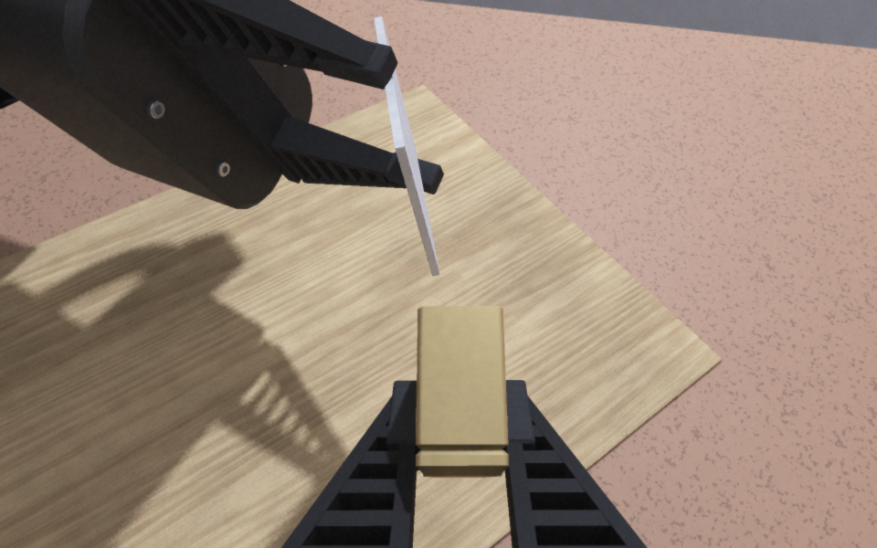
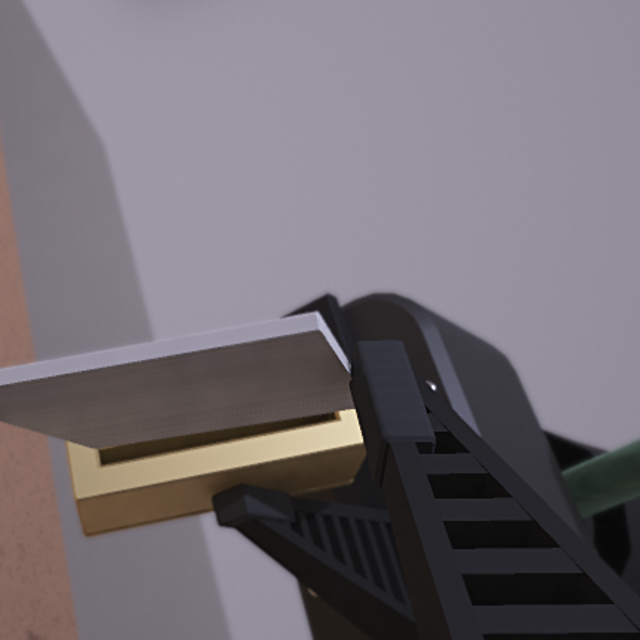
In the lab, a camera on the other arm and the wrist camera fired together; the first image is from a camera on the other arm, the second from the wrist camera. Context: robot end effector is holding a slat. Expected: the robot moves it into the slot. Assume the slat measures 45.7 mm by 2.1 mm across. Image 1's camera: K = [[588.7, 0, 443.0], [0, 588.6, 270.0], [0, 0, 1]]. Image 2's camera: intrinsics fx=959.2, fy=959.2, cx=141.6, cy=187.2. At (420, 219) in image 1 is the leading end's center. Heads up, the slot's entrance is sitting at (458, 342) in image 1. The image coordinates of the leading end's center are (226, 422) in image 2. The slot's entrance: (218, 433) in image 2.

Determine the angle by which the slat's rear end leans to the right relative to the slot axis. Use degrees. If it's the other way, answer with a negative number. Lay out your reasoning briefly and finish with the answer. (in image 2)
Leading end at (226, 422)
50 mm back along its center line: (128, 366)
If it were straight, that would be at (251, 269)
The difference has a component of 104.8 px to the left
At about 8.6 px/mm, that's 104.8 / 8.6 = 12.2 mm
Its rear end leans asin(12.2 / 50) = 14° that way, so its leading end points to the right
Final answer: -14
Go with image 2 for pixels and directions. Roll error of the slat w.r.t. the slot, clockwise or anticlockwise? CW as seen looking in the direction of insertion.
Clockwise
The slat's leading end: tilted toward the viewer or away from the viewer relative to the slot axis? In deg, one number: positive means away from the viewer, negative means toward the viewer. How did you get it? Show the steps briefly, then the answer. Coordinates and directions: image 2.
Leading end at (226, 422)
50 mm back along its center line: (128, 366)
If it were straight, that would be at (251, 269)
The difference has a component of 103.4 px toward the viewer
At about 7.75 px/mm, that's 103.4 / 7.75 = 13.3 mm
Its rear end leans asin(13.3 / 50) = 15° that way, so its leading end points away from the viewer
Final answer: 15
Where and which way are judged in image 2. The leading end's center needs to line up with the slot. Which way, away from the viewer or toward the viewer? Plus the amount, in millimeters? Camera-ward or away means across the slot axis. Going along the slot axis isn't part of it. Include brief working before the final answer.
Image 2: leading end at (226, 422), slot at (218, 433)
Image 1: leading end at (420, 219), slot at (458, 342)
Let g be the gap along the axis, d the offset away from image 2's camera, and s the offset to the right in image 2
s ≈ 1.1 mm
In image 2 it looks 2.0 mm out along the axis: 0.34 g + 0.94 d - 0.01 s = 2.0
In image 1 it looks 29.6 mm out along the axis: 0.98 g + 0.08 d + 0.2 s = 29.6
Solving: g = 30.7 mm, d = -9.0 mm
Final answer: 9.0 mm away
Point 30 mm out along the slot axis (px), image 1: (457, 218)
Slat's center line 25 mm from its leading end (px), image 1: (408, 153)
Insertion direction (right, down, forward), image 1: [0.00, 0.94, -0.34]
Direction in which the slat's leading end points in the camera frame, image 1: [0.15, 0.77, -0.62]
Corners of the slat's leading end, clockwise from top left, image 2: (93, 436), (368, 393), (370, 406), (94, 449)
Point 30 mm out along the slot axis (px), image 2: (227, 370)
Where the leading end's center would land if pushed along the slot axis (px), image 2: (217, 481)
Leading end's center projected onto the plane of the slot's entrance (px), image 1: (418, 345)
